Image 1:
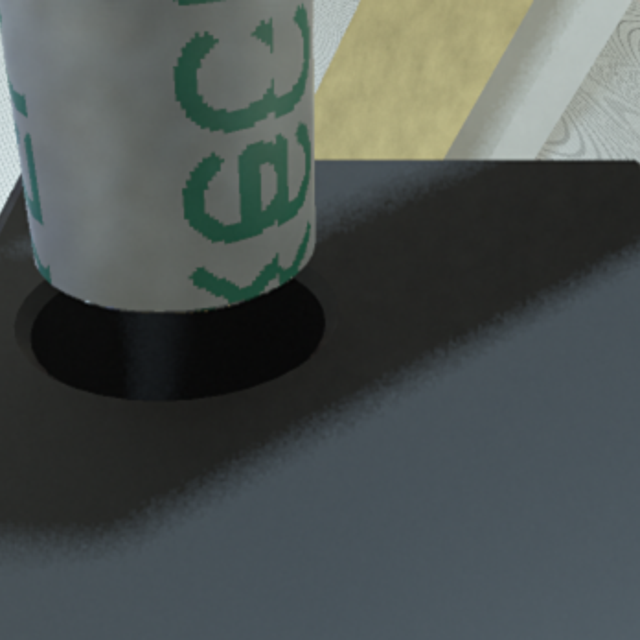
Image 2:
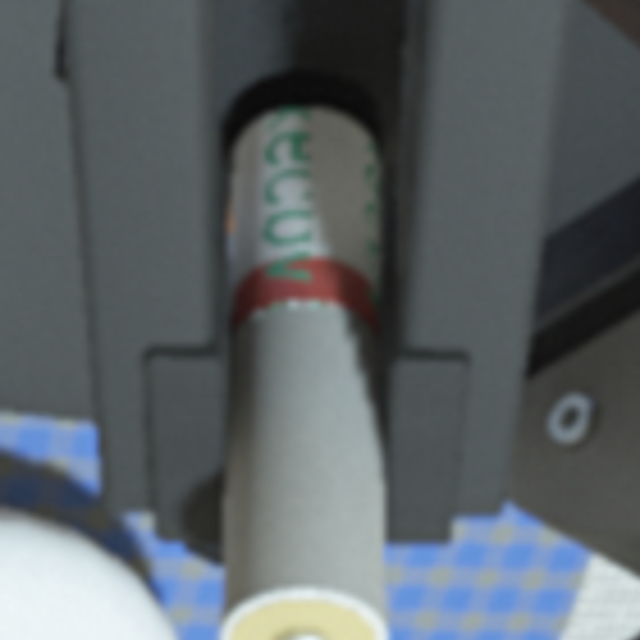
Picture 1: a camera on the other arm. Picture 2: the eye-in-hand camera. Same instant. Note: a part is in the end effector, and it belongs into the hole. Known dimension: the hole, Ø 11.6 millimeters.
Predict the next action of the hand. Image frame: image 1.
It's lined up and straight, so slide it straight in.
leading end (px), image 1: [176, 251]
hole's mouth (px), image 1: [178, 311]
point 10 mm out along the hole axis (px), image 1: [156, 58]
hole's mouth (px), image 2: [301, 132]
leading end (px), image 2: [305, 157]
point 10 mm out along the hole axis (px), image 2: [301, 228]
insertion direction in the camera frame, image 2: [0.02, -0.80, 0.60]
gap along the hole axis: 2.7 mm
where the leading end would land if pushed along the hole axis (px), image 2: [305, 132]
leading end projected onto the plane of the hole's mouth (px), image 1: [181, 313]
